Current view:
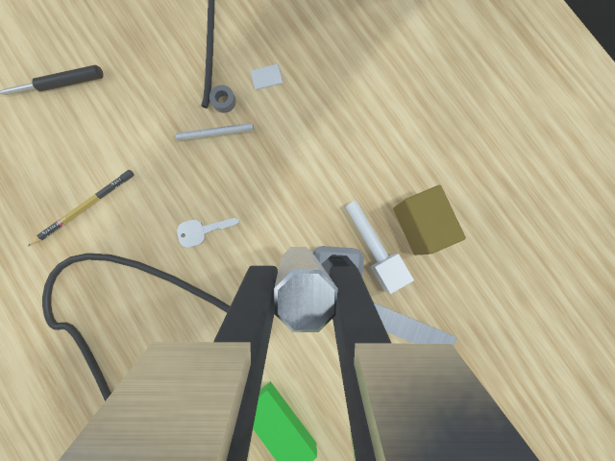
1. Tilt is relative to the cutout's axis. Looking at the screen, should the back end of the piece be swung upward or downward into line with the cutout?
upward
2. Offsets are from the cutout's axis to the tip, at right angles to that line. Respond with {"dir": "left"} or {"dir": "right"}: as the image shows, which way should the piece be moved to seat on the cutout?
{"dir": "right"}
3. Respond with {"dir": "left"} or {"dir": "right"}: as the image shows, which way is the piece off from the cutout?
{"dir": "left"}
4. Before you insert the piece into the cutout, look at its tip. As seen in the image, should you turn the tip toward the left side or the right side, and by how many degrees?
The right side, 4.1 degrees
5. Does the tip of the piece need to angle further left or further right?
Further right
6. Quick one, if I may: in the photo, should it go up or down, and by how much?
Down, 5.6 mm
